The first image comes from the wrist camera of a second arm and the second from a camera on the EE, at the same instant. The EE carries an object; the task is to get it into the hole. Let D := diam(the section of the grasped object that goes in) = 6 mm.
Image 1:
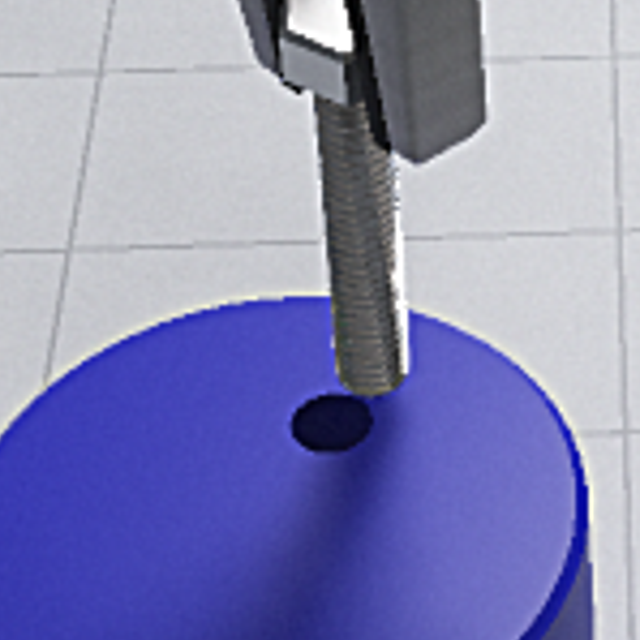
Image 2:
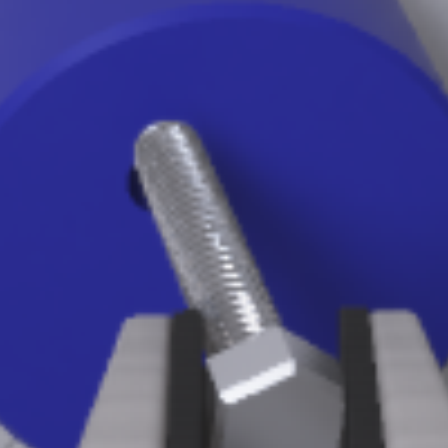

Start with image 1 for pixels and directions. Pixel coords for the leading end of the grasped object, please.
[372, 372]
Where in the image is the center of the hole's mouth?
[331, 423]
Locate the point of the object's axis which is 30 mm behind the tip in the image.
[354, 111]
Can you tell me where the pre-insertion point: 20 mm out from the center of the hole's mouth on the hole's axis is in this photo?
[306, 247]
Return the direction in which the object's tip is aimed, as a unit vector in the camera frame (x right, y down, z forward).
[-0.06, 0.69, 0.72]
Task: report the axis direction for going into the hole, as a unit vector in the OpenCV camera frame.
[-0.01, 0.73, 0.68]
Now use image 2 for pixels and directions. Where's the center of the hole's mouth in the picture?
[165, 180]
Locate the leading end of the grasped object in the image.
[166, 149]
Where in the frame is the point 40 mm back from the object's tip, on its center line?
[280, 429]
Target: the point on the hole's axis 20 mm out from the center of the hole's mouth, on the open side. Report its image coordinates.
[196, 306]
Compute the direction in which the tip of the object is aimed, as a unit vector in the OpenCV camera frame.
[-0.22, -0.36, 0.91]
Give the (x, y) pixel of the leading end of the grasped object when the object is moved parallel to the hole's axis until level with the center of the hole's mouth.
[162, 134]
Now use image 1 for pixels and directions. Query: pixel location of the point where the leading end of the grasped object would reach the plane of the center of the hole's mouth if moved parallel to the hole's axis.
[375, 395]
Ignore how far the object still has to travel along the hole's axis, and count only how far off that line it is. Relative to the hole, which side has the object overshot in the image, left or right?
Right
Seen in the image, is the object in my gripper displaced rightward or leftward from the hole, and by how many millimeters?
Rightward, 4 mm
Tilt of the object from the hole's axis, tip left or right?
Left
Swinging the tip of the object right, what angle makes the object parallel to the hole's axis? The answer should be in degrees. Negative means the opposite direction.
2
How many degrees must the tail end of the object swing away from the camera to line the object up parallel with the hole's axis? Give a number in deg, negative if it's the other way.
4
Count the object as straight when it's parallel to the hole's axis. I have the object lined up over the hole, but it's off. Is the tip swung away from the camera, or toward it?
Away from the camera.
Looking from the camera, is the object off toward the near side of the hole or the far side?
Far side
